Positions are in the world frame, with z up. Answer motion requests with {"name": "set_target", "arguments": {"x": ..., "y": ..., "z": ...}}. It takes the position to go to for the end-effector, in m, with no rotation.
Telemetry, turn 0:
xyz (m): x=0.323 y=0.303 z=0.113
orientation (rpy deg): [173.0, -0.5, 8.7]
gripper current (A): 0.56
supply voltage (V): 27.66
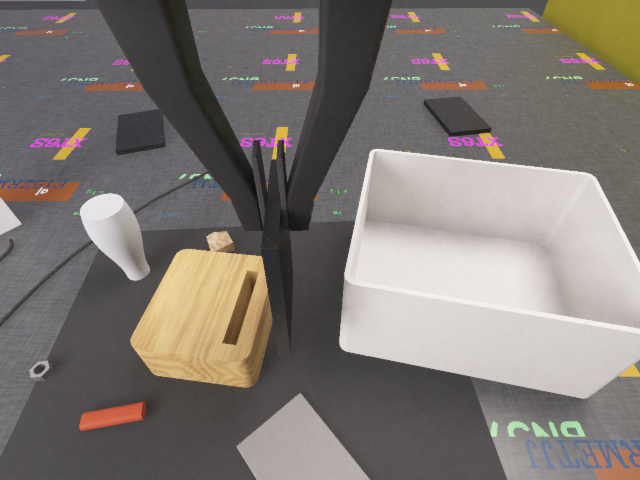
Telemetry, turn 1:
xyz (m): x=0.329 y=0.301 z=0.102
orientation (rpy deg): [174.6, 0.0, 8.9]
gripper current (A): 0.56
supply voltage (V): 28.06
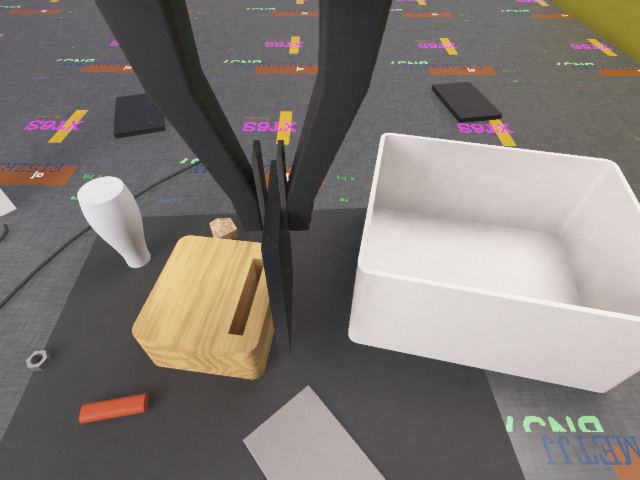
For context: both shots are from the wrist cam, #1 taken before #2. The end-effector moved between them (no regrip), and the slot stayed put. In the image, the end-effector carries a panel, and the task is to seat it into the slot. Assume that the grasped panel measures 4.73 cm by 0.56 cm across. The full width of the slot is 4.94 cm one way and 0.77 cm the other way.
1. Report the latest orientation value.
[174.6, 0.0, 8.9]
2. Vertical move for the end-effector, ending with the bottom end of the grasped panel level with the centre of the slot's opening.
{"name": "set_target", "arguments": {"x": 0.329, "y": 0.301, "z": 0.099}}
